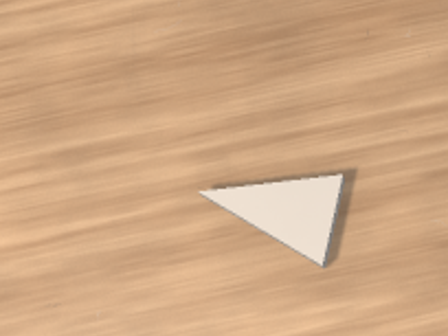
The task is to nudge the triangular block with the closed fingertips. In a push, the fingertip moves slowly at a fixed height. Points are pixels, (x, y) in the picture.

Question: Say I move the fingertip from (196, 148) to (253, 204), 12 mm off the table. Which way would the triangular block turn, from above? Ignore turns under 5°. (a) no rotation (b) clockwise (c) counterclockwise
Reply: c
